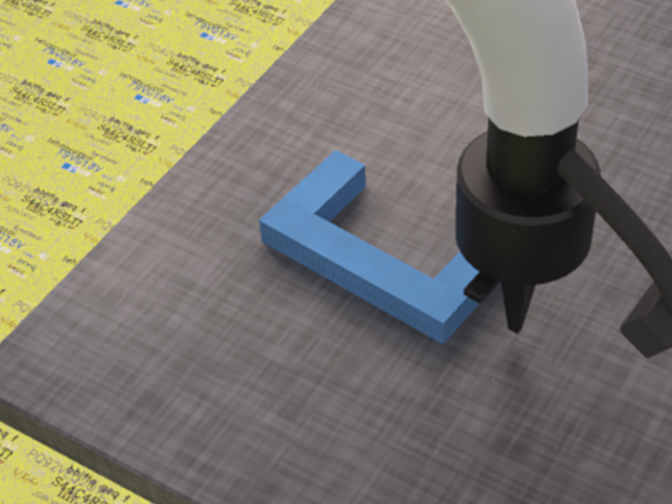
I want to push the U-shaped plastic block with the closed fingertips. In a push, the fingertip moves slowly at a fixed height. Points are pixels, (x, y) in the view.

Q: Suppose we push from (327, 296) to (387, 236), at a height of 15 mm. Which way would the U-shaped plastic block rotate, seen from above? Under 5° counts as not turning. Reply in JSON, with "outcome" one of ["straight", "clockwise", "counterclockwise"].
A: {"outcome": "straight"}
